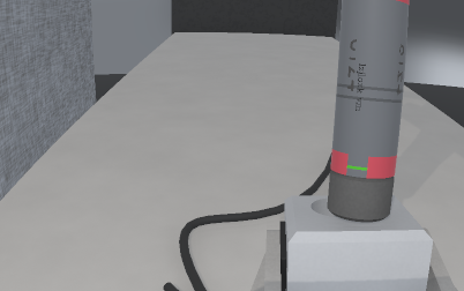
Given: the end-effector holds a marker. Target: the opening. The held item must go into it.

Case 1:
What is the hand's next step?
Tilt the marker's back end 3 deg left, pivoting on its leading end. Move the marker 4 mm left and 6 mm farther from the camera. Then push it straight in.

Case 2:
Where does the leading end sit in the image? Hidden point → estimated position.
(358, 212)

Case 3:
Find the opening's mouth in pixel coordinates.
(343, 206)

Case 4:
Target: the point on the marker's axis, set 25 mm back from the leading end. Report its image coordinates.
(367, 119)

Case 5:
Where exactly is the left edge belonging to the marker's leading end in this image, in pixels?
(330, 210)

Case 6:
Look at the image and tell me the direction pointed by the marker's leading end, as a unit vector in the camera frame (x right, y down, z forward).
[-0.05, 0.97, 0.25]

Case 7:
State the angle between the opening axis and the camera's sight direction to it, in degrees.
72

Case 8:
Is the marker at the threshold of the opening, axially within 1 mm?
Yes

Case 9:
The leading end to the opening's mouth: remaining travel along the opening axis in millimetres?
1 mm

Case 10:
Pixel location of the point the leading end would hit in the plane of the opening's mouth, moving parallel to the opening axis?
(358, 214)
